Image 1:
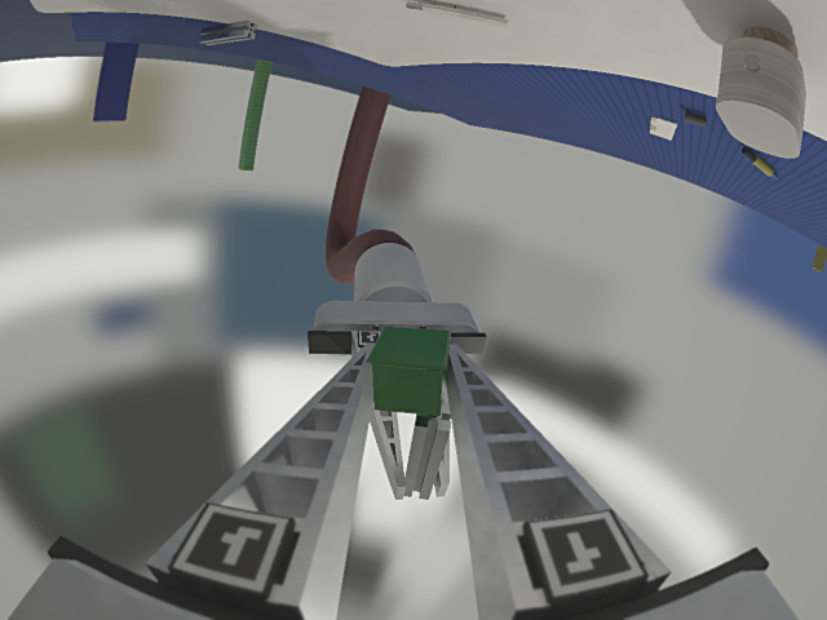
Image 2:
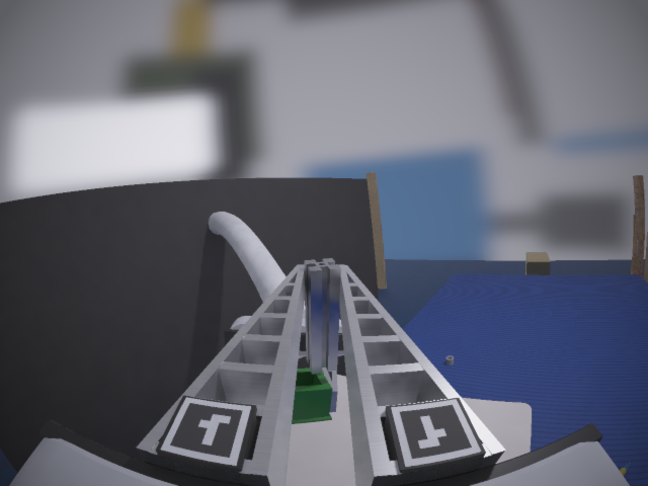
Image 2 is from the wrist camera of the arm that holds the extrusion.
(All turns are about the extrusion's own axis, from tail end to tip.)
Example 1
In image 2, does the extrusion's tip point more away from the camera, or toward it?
Away
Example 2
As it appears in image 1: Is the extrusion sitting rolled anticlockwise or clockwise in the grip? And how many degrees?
15° clockwise
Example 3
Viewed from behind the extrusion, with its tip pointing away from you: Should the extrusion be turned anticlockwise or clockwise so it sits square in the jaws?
Clockwise
